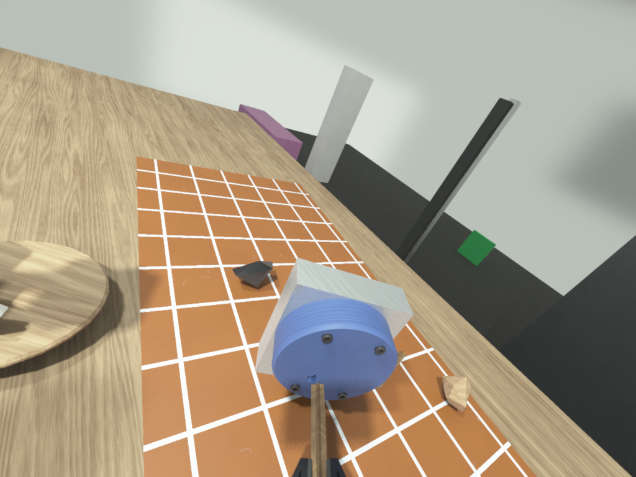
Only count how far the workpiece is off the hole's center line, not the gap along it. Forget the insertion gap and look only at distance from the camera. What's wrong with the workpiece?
Too close to the camera.

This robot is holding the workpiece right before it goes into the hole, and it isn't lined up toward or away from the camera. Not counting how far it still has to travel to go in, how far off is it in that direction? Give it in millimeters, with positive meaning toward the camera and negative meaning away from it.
+5.9 mm

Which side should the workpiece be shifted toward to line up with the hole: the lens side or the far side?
the far side

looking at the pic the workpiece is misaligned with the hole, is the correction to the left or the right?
to the left

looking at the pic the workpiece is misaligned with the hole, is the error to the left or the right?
to the right

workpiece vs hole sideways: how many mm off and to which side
2.9 mm, right

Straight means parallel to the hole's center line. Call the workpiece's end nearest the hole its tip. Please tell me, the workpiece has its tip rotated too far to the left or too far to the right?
Too far to the right.

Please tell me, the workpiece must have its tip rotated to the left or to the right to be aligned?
To the left.

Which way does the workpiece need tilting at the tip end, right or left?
Left

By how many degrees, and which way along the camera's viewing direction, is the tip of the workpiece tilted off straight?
3.0° toward the camera

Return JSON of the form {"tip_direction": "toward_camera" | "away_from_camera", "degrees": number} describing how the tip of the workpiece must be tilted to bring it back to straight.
{"tip_direction": "away_from_camera", "degrees": 3.0}
